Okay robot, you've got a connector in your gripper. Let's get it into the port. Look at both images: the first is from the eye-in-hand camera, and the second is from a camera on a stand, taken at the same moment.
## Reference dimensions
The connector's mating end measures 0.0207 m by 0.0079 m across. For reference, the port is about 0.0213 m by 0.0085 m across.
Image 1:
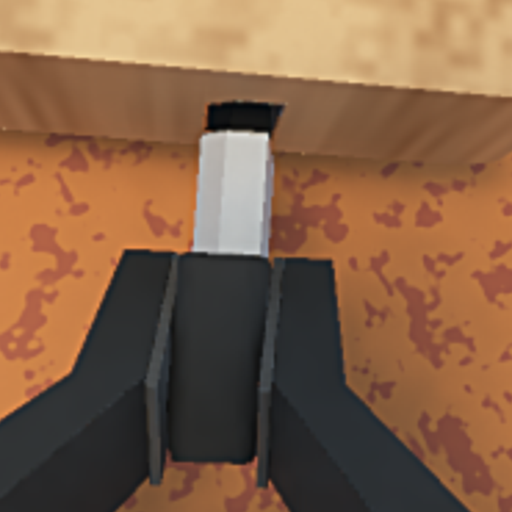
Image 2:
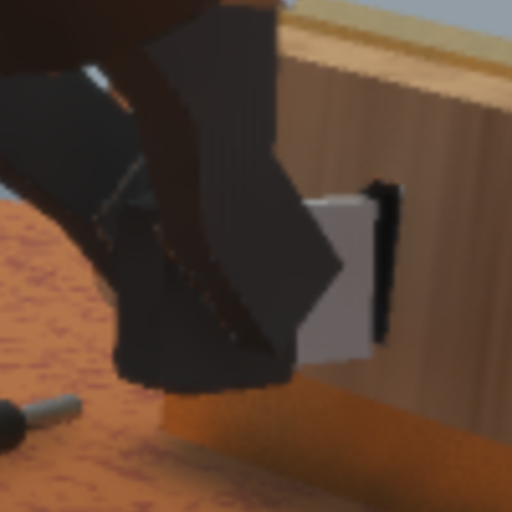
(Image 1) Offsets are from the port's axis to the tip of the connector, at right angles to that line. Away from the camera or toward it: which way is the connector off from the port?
away

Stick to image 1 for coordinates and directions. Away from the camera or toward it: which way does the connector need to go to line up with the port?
toward

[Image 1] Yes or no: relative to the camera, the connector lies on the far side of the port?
Yes
